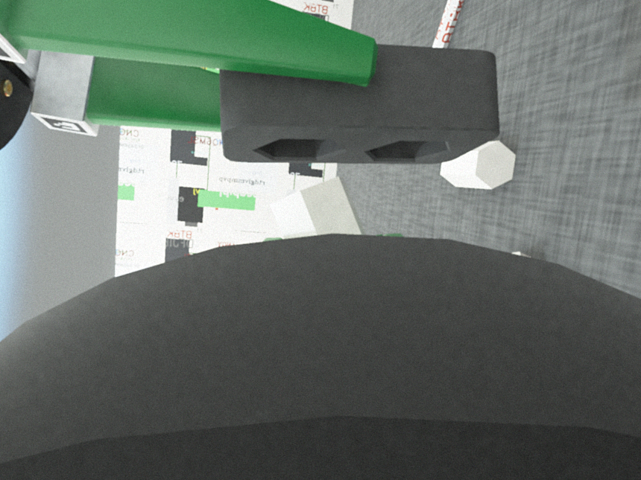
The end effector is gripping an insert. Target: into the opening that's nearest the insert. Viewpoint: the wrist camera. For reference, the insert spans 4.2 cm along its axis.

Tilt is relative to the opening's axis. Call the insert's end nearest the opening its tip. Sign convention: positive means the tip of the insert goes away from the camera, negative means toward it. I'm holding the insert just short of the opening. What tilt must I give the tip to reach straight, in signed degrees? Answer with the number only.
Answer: 6
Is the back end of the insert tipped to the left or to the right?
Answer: right
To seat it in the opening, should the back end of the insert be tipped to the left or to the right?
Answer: left
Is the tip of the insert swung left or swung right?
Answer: It's swung left.
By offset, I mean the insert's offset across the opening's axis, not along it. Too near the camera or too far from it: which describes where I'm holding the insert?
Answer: Too near the camera.
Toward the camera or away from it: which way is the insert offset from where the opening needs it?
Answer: Toward
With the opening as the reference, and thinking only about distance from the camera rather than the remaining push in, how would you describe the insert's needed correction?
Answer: Further from the camera
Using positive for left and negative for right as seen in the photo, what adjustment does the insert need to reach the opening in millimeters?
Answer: +2 mm
